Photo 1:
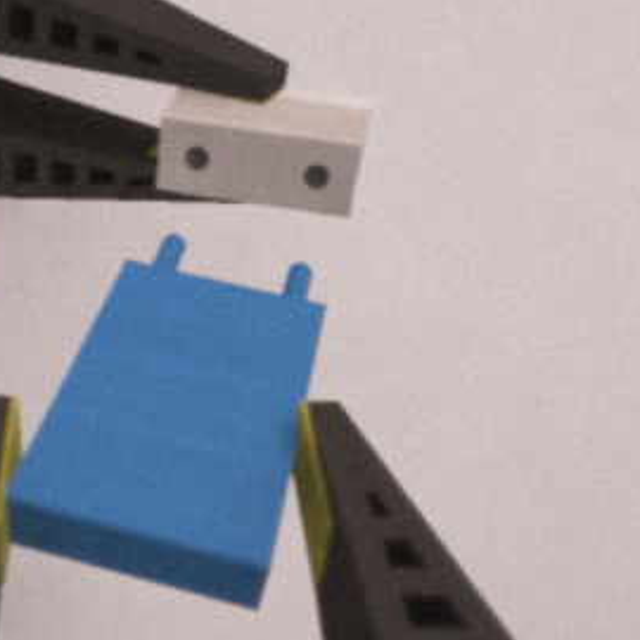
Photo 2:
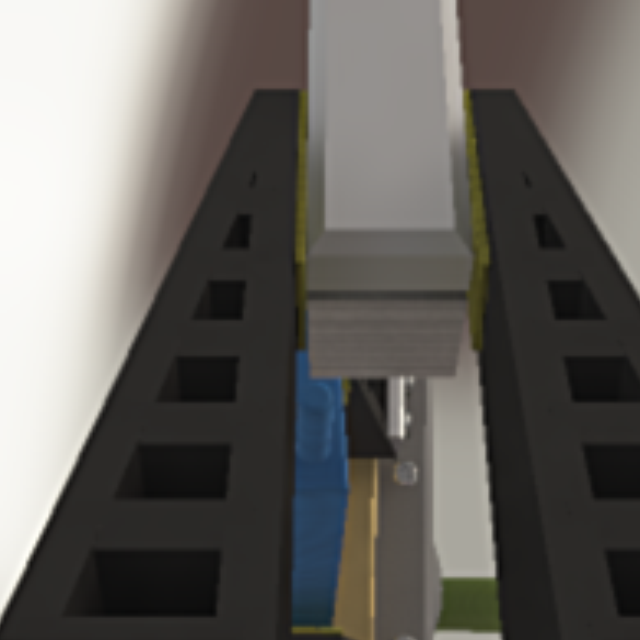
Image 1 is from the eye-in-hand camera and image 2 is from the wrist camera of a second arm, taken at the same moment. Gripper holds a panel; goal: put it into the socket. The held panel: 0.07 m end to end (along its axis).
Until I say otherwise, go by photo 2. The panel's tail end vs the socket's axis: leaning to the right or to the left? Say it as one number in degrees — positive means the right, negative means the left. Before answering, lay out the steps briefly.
Tip at (311, 312)
50 mm back along its center line: (302, 485)
If it were straight, that would be at (316, 483)
The difference has a component of 13.8 px to the left
At about 6.81 px/mm, that's 13.8 / 6.81 = 2.0 mm
Its tail end leans asin(2.0 / 50) = 2° that way, so its tip points to the right
=> -2
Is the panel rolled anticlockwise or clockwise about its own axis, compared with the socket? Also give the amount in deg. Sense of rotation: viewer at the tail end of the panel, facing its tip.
3° clockwise
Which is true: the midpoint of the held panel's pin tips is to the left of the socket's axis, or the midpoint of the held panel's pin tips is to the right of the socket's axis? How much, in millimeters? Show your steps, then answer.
Tip at (311, 312), socket at (378, 226)
Gap along the axis ≈ 19.6 mm
Pushed straight in, it lands at (308, 219)
Its miss has a component of 70.0 px to the left
Scale that way ≈ 9.51 px/mm
Offset = 70.0 / 9.51 = 7.4 mm
=> 7.4 mm left
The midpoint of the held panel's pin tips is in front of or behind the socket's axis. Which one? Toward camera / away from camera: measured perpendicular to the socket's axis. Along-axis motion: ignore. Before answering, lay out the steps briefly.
Photo 2: tip at (311, 312), socket at (378, 226)
Photo 1: tip at (237, 256), socket at (256, 167)
Let g be the gap along the axis, d the offset away from photo 2's camera, and s the offset to the right in photo 2
s ≈ -7.4 mm
In photo 2 it looks 10.4 mm out along the axis: 0.55 g - 0.83 d - 0.04 s = 10.4
In photo 1 it looks 2.5 mm across the axis (right is positive): 0.97 d - 0.23 s = 2.5
Solving: g = 19.6 mm, d = 0.8 mm
=> behind
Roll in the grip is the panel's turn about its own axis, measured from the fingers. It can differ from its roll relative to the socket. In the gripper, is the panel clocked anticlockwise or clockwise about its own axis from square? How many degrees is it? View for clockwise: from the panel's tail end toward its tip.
5° clockwise
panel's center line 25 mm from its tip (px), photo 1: (207, 340)
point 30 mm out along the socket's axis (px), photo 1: (226, 245)
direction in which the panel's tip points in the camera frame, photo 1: [0.27, -0.64, 0.72]
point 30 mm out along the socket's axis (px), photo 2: (372, 361)
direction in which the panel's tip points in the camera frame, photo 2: [0.04, -0.59, -0.80]
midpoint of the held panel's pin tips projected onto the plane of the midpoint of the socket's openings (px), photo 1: (255, 206)
